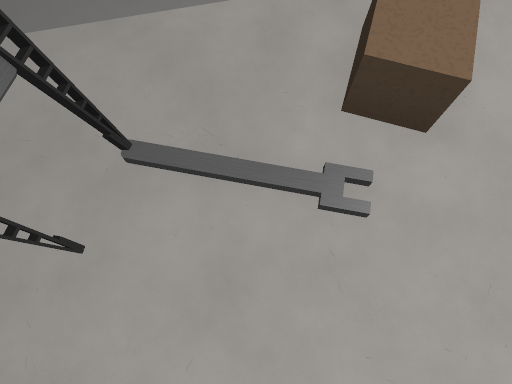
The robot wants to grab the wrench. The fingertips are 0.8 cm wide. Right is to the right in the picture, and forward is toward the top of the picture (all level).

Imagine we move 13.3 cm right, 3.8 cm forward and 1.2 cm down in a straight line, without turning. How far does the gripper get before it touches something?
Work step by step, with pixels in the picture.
Path of the gripper's tip: (104, 195) to (307, 151)
Height above the table: 2.8 cm to 1.6 cm
Nothing is in the way.
Answer: All the way
